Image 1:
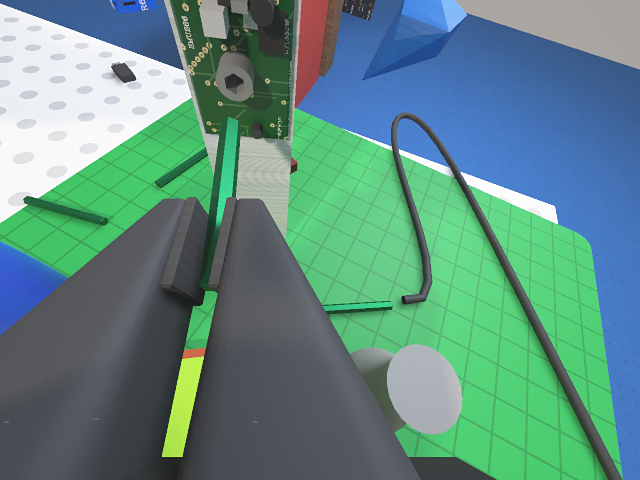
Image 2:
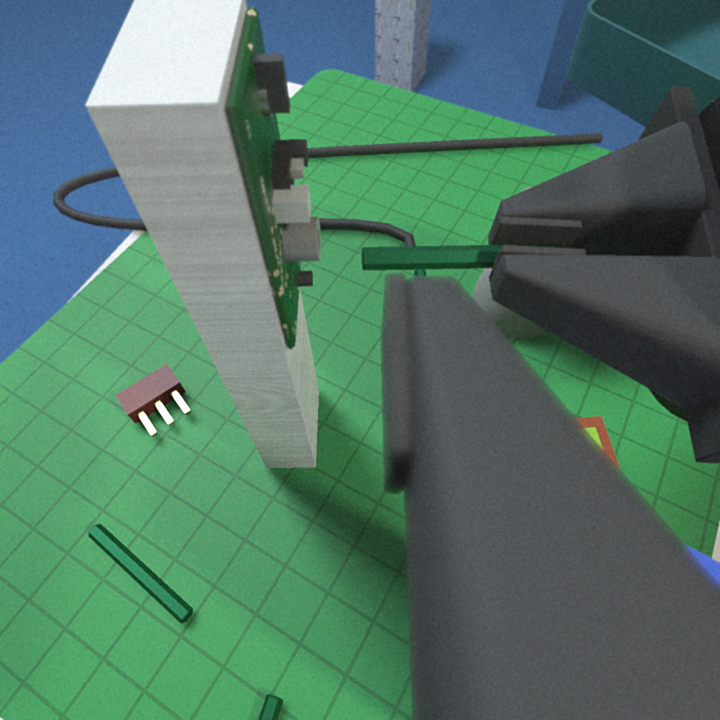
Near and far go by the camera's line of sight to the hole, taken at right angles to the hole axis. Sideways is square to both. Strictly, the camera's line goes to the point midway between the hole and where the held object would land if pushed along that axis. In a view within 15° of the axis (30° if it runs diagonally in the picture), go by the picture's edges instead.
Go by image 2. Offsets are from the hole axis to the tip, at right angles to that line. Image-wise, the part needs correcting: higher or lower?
Higher
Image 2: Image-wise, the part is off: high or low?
Low
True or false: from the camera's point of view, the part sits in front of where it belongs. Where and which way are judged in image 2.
False
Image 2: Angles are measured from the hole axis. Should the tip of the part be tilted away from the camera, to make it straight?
Yes
